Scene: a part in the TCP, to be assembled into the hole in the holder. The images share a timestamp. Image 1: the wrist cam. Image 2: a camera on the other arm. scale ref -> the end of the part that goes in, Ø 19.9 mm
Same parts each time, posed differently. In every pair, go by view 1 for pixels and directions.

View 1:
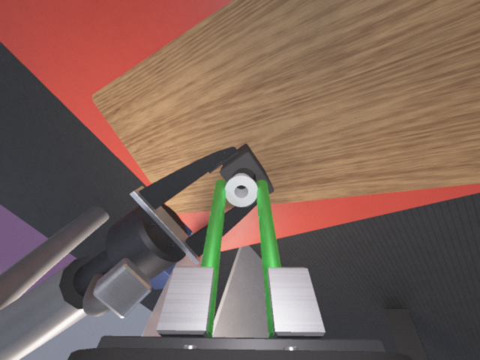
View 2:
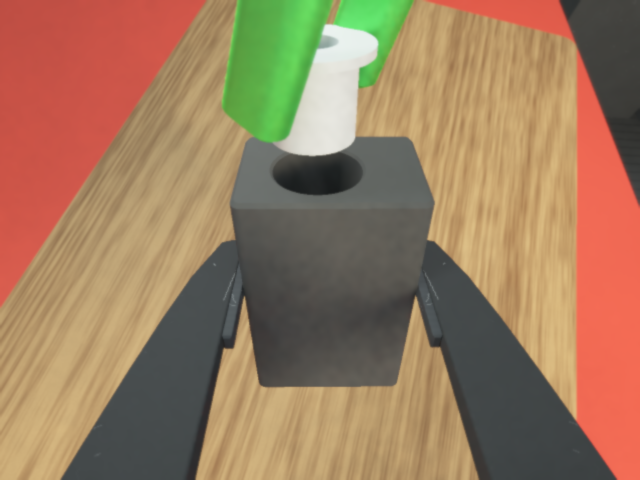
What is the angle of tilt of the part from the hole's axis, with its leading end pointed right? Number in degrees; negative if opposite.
0.0
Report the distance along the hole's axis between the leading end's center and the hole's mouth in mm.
10.6 mm

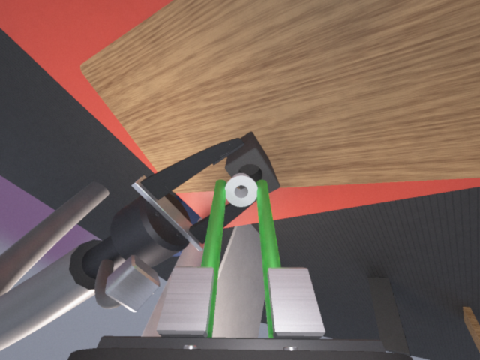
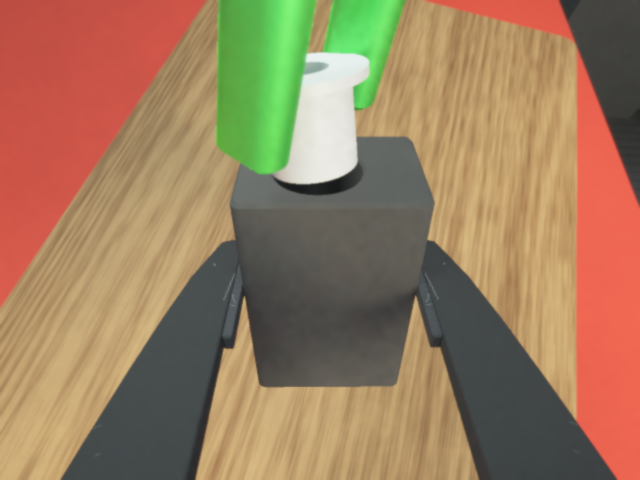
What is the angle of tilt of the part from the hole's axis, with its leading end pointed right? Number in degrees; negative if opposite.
-1.5
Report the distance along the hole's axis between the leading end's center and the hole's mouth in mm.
7.1 mm

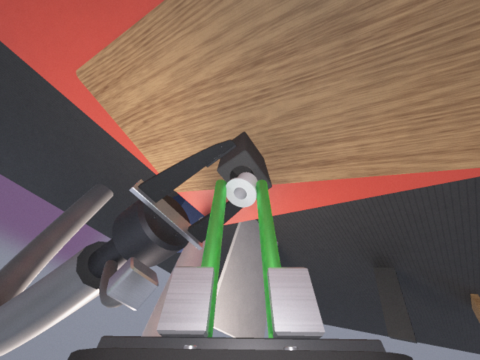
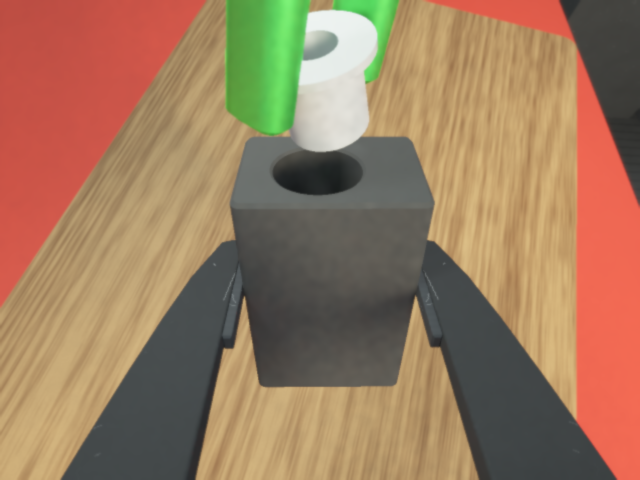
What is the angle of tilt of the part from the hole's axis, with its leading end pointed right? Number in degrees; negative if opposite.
17.7
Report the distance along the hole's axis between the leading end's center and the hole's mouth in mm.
10.5 mm

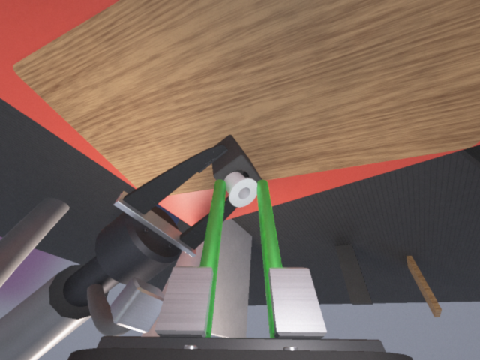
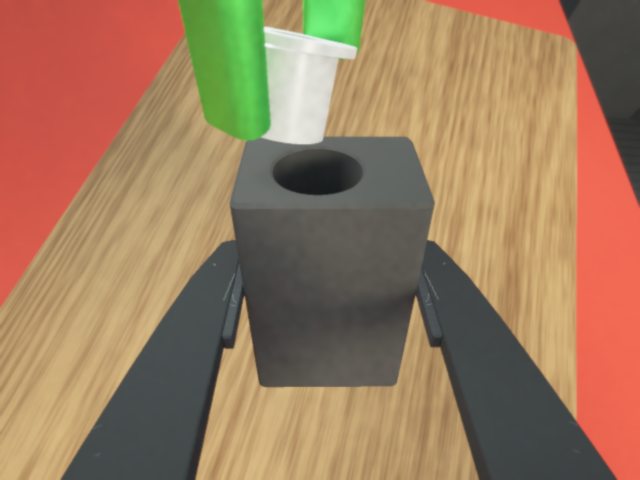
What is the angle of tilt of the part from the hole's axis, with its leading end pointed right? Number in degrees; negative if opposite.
-15.5
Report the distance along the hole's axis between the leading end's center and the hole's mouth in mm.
11.3 mm
